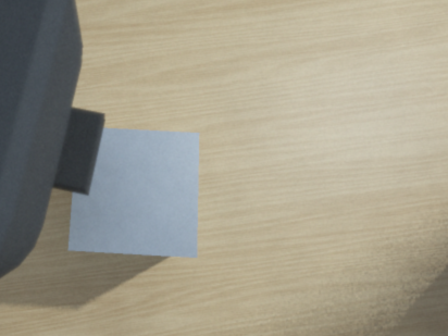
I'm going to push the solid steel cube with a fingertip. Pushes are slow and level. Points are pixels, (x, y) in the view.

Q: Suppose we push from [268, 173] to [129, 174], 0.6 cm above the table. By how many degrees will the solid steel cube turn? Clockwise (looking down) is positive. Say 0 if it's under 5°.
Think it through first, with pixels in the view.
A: In the view, it goes mostly left.
The center of mass is at [132, 196]. Projected to the push's height, it's at [130, 200].
The push's line passes above the center of mass.
Pushing left, above the center of mass, turns it counterclockwise.
Answer: -22
